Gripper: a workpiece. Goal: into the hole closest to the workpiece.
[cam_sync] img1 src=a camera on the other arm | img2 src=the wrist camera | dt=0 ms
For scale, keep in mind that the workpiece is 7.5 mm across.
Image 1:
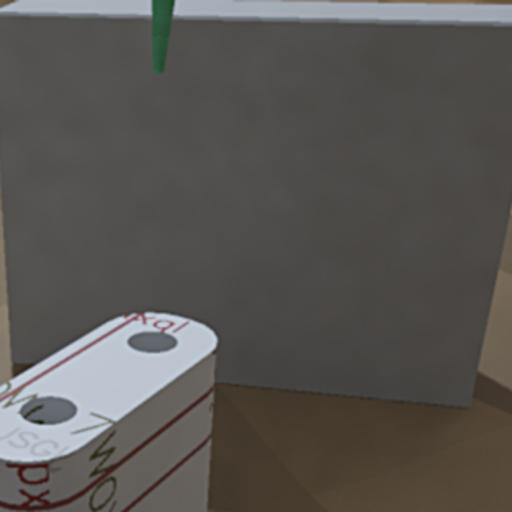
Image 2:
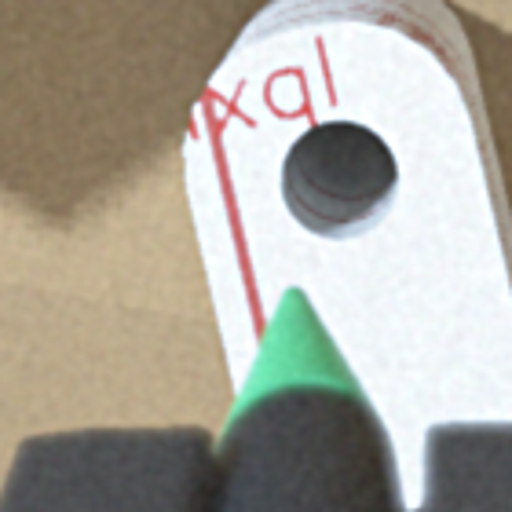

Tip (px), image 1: (158, 71)
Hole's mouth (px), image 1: (152, 341)
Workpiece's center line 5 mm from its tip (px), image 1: (161, 33)
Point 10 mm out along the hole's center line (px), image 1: (153, 281)
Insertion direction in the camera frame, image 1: [0.01, 0.87, 0.49]
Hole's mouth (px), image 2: (339, 179)
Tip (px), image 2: (293, 299)
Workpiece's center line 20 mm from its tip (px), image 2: (299, 389)
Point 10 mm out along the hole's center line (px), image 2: (331, 206)
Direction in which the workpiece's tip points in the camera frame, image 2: [-0.09, 0.03, 1.00]
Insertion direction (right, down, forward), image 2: [-0.01, 0.04, 1.00]
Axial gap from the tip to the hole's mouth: 40.1 mm
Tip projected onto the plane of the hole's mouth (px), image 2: (332, 173)
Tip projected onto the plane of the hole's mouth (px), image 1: (152, 340)
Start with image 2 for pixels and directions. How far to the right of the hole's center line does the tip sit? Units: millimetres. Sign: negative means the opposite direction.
-0.4
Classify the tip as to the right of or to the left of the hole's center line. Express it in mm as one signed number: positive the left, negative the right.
+0.4
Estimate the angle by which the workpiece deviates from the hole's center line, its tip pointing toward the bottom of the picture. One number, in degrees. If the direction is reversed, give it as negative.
0
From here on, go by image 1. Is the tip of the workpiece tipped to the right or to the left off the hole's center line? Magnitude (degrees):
3° left
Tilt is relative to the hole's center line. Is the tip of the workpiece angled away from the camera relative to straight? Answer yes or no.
yes
